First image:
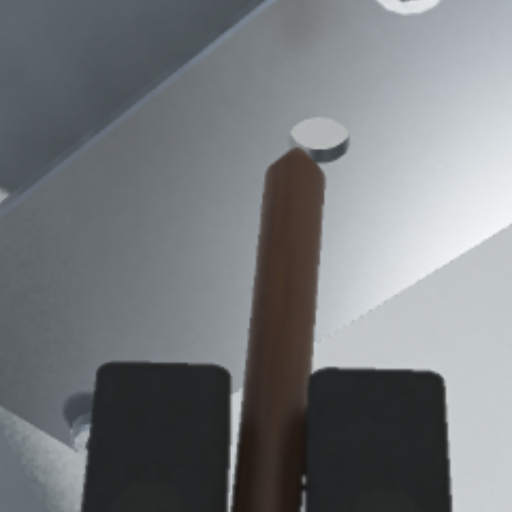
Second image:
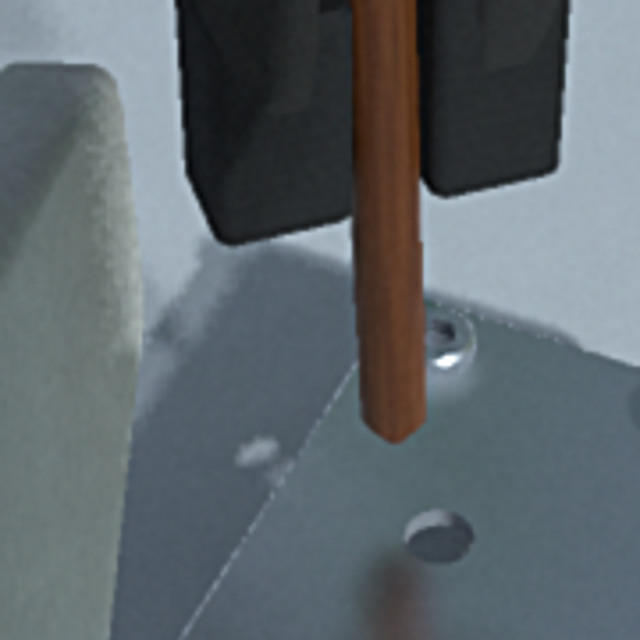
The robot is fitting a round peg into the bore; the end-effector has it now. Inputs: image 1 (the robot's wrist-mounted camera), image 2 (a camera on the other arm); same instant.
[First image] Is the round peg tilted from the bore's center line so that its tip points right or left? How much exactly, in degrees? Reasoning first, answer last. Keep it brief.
Tip at [297, 153]
30 mm back along its center line: [272, 438]
If it were straight, that would be at [283, 435]
The difference has a component of 10.7 px left
At about 13.72 px/mm, that's 10.7 / 13.72 = 0.8 mm
Its rear end leans asin(0.8 / 30) = 2° that way, so its tip points right
=> right, 2°

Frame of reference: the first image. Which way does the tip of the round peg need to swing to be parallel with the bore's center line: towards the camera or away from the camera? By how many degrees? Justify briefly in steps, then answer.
If it were straight, the round peg would be seen about 43° from end-on
It's seen about 44° from end-on
Its rear end leans 44 - 43 = 1° away from the camera, so its tip points towards the camera
=> away, 1°

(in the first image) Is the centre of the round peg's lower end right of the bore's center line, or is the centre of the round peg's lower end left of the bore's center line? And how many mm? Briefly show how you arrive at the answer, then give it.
Tip at [297, 153], bore at [319, 140]
Gap along the axis ≈ 7.1 mm
Pushed straight in, it lands at [299, 97]
Its miss has a component of 21.2 px left
Scale that way ≈ 11.43 px/mm
Offset = 21.2 / 11.43 = 1.9 mm
=> left, 1.9 mm

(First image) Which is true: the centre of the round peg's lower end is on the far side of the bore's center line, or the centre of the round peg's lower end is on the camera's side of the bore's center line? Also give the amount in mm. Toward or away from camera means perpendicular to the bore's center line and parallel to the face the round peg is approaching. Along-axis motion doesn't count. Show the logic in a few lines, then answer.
The first image: tip at [297, 153], bore at [319, 140]
The second image: tip at [395, 437], bore at [439, 537]
Let g be the gap along the axis, d the offset away from the first image's camera, and s the offset to the right in the first image
s ≈ -1.9 mm
In the first image it looks 1.1 mm out along the axis: 0.67 g + 0.74 d + 0.01 s = 1.1
In the second image it looks 7.6 mm out along the axis: 0.64 g - 0.72 d + 0.27 s = 7.6
Solving: g = 7.1 mm, d = -4.9 mm
=> camera's side, 4.9 mm

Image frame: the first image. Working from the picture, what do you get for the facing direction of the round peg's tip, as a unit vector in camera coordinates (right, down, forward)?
[0.10, -0.76, 0.64]

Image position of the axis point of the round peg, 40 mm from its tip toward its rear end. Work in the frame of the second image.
[378, 45]

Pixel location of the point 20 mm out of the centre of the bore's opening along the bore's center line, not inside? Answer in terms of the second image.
[440, 361]

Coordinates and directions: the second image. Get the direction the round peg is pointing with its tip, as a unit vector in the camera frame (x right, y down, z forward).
[-0.02, 0.68, 0.73]

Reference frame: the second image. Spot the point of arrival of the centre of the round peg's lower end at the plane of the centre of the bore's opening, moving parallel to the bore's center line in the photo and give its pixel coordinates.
[395, 497]

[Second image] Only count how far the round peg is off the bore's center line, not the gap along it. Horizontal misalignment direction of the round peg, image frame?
left

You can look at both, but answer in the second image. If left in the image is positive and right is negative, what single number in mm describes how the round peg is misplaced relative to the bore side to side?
+3.4 mm
